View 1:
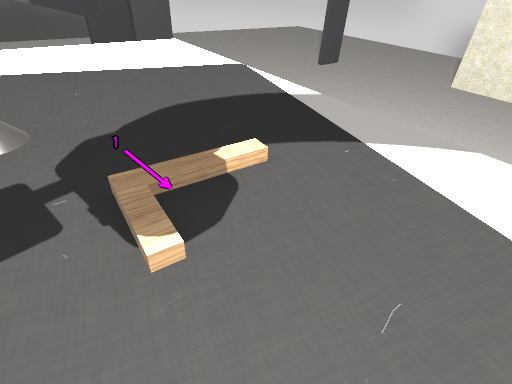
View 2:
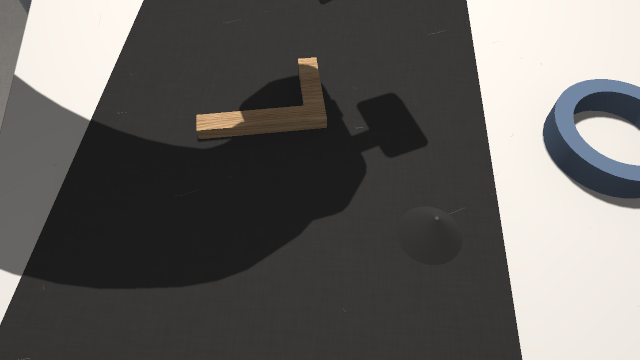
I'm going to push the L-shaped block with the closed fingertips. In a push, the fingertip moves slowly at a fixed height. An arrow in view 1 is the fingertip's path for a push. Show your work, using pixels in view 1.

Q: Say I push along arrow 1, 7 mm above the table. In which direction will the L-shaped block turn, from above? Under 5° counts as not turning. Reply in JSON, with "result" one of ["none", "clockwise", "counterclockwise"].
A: Center of mass: [182, 183]
Path: [126, 151] to [169, 186]
Looking along the push, its line passes 9 mm right of the center of mass.
Pushing on the right turns it counterclockwise.
Answer: {"result": "counterclockwise"}
